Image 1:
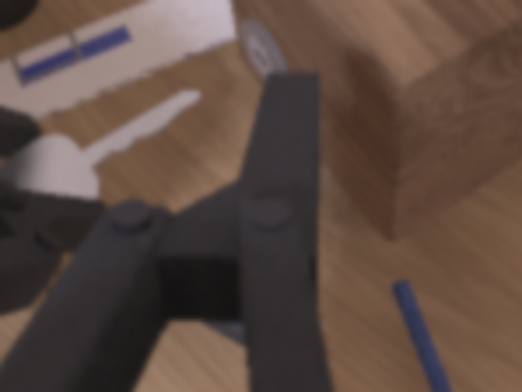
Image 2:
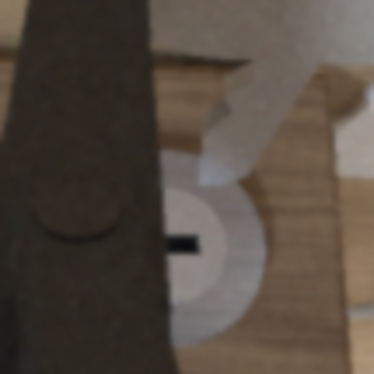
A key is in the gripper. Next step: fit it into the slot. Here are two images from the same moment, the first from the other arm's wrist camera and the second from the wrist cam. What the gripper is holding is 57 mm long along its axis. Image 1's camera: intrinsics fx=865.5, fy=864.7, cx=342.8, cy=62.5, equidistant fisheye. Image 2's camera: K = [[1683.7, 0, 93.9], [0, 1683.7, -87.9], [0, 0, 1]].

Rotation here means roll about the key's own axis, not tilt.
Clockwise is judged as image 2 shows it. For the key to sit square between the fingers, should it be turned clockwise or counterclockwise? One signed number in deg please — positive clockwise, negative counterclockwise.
0
